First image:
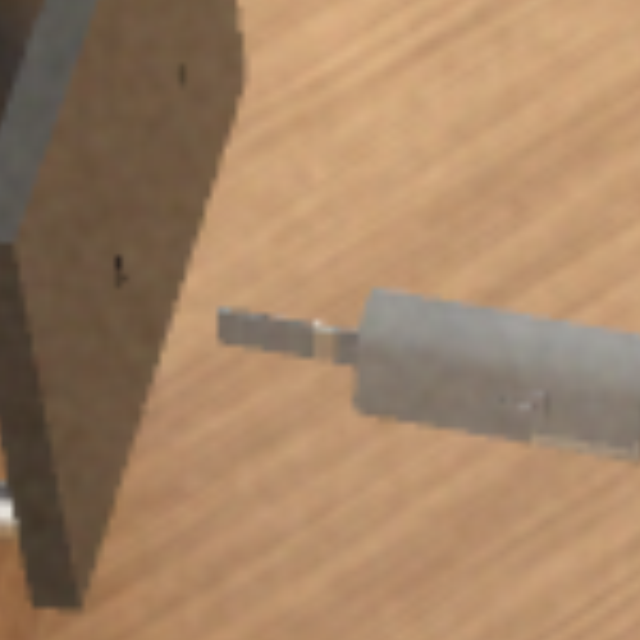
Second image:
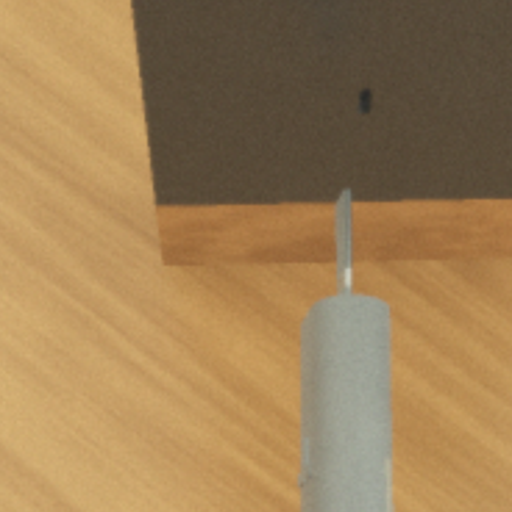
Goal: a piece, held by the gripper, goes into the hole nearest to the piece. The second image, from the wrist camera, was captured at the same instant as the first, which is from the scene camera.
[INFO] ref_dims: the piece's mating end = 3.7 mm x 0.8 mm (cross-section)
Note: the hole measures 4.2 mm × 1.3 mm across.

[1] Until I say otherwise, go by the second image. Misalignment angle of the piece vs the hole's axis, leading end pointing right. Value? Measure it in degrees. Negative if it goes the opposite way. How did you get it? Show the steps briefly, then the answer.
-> Leading end at [343, 197]
20 mm back along its center line: [345, 391]
If it were straight, that would be at [353, 386]
The difference has a component of 8.7 px left
At about 10.6 px/mm, that's 8.7 / 10.6 = 0.8 mm
Its rear end leans asin(0.8 / 20) = 2° that way, so its leading end points right
Answer: 2
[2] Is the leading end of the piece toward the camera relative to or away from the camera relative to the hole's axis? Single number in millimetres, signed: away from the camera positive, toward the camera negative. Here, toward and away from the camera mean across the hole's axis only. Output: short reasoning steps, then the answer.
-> The second image: leading end at [343, 197], hole at [365, 101]
The first image: leading end at [218, 324], hole at [119, 270]
Let g be the gap along the axis, d the offset away from the second image's camera, and s the offset to the right in the second image
s ≈ -2.6 mm
In the second image it looks 8.8 mm out along the axis: 0.84 g + 0.55 d + 0.01 s = 8.8
In the first image it looks 3.6 mm across the axis (down is positive): 0.56 d - 0.83 s = 3.6
Solving: g = 8.8 mm, d = 2.6 mm
Answer: 2.6
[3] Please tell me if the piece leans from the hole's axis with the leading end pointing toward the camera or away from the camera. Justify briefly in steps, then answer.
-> Leading end at [343, 197]
20 mm back along its center line: [345, 391]
If it were straight, that would be at [353, 386]
The difference has a component of 4.3 px away from the camera
At about 4.16 px/mm, that's 4.3 / 4.16 = 1.0 mm
Its rear end leans asin(1.0 / 20) = 3° that way, so its leading end points toward the camera
Answer: Toward
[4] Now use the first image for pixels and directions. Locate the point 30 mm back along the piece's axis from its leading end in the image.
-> [567, 386]
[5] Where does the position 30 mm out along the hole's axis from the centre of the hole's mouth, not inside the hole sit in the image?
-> [470, 309]
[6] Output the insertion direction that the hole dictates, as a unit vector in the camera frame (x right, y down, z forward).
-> [-0.99, -0.10, 0.08]
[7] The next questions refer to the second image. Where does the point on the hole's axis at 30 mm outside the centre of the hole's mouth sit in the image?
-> [381, 386]
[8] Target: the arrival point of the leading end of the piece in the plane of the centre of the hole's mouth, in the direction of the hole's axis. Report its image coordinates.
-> [339, 118]
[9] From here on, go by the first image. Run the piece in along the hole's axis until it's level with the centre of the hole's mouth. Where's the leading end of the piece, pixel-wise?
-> [116, 313]
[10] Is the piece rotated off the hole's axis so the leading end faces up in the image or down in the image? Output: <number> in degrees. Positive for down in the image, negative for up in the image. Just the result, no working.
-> -4
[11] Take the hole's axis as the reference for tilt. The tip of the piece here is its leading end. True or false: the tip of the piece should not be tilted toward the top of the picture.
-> True
